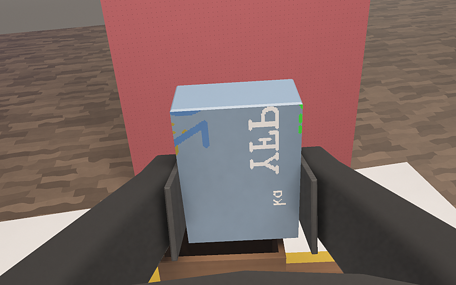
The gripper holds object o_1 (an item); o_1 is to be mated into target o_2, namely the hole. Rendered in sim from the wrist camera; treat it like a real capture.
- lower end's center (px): (242, 223)
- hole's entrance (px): (221, 233)
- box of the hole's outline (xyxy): [164, 212, 278, 257]
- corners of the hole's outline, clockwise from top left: (171, 217), (272, 212), (278, 252), (164, 257)
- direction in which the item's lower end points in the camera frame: [0.06, 0.86, 0.50]
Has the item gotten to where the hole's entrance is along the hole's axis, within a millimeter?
no
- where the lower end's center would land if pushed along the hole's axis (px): (242, 235)
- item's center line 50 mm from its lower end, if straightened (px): (237, 106)
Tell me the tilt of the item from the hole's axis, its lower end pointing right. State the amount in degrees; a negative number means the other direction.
1
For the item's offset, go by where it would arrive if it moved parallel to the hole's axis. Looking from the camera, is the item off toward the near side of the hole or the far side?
Near side
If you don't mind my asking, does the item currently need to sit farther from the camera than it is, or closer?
farther
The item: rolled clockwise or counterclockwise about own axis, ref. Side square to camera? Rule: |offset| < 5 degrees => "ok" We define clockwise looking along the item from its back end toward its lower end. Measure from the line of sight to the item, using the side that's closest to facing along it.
ok
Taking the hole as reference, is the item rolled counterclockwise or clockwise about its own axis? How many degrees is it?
0 degrees
